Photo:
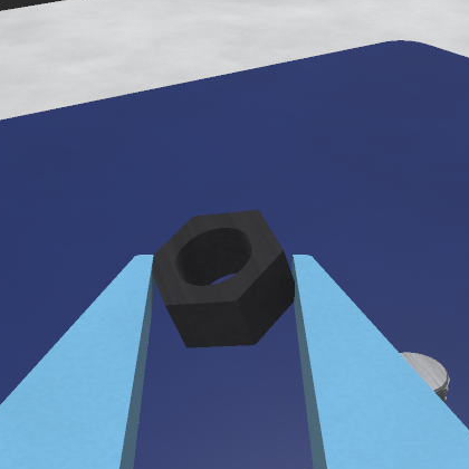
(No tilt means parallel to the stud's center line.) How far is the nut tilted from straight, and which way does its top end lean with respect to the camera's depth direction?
15.9 degrees, top end toward the camera

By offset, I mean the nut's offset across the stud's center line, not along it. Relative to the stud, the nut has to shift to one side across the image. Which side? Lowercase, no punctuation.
right

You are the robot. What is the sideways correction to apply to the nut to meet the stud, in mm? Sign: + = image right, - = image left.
+29.6 mm

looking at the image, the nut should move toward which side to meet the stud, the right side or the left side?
the right side

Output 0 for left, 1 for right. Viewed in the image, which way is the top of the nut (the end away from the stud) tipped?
0

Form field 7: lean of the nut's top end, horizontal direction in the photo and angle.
Left, 15.2°
